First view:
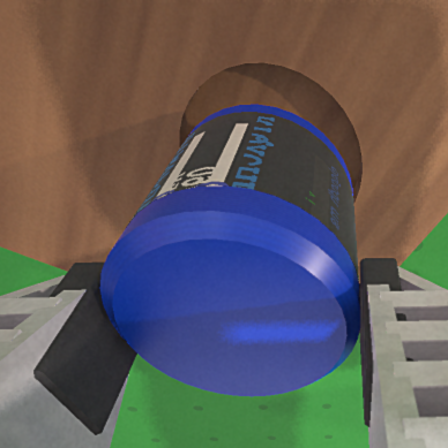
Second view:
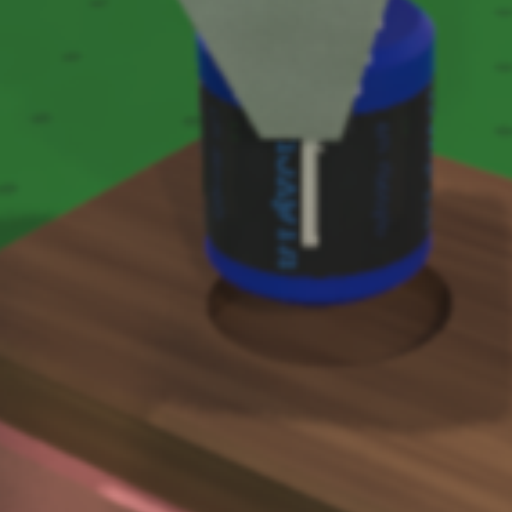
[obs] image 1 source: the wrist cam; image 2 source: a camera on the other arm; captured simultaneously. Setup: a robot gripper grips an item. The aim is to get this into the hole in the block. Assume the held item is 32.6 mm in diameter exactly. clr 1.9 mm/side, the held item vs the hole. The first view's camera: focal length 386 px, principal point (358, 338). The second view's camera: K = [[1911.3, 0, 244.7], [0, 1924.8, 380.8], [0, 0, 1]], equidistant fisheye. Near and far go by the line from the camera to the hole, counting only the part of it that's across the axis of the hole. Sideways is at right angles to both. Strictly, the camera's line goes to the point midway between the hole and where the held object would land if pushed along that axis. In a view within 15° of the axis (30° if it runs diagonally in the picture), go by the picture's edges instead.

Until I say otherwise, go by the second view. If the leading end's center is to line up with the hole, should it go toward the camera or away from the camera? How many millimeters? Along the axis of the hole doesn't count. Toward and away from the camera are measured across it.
Toward, 0.4 mm
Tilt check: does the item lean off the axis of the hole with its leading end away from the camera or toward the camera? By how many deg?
0°
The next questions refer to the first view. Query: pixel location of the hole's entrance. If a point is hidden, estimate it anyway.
(273, 169)
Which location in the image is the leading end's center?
(269, 194)
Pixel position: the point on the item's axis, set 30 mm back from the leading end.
(245, 296)
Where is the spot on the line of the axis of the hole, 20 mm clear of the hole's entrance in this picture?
(260, 221)
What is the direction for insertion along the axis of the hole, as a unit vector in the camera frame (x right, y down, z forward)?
[-0.04, -0.74, 0.68]
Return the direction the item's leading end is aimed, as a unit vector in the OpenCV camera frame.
[-0.04, -0.74, 0.68]
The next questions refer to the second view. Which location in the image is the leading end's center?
(318, 255)
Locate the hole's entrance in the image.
(329, 300)
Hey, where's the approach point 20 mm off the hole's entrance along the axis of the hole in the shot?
(328, 178)
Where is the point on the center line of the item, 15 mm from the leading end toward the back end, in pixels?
(317, 162)
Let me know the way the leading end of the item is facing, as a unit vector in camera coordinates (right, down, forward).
[0.03, 0.84, 0.55]
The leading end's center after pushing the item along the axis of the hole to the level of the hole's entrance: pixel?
(318, 299)
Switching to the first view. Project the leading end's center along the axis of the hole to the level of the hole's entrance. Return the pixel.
(273, 177)
